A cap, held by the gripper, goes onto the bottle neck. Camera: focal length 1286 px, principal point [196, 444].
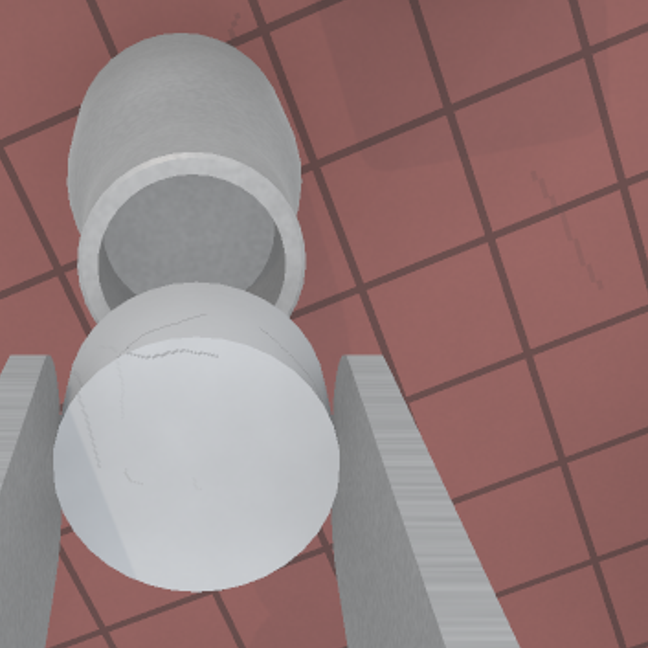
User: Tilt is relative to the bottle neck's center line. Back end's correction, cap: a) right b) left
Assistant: a
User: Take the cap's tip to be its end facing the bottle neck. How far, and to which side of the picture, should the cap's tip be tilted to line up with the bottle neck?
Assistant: 2° to the left
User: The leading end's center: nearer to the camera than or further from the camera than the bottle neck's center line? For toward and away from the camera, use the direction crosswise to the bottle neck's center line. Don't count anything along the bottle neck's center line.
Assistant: further
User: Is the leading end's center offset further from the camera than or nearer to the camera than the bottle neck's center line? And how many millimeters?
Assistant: 14.1 mm further
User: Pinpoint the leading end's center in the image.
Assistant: [196, 404]
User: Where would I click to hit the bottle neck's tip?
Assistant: [192, 267]
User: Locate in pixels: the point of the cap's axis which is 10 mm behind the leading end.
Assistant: [196, 448]
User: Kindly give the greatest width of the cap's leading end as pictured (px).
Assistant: 258
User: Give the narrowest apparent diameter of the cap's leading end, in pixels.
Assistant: 233
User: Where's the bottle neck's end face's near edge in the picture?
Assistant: [183, 158]
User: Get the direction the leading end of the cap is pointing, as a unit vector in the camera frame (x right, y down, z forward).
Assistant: [0.00, -0.45, 0.89]
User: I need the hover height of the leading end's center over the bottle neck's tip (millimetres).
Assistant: 1.4
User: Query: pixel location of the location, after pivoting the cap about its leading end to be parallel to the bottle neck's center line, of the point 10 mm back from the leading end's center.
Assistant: [199, 446]
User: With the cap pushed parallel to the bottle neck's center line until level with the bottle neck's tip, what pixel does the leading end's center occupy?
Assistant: [196, 398]
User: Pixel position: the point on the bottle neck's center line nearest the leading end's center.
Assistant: [192, 272]
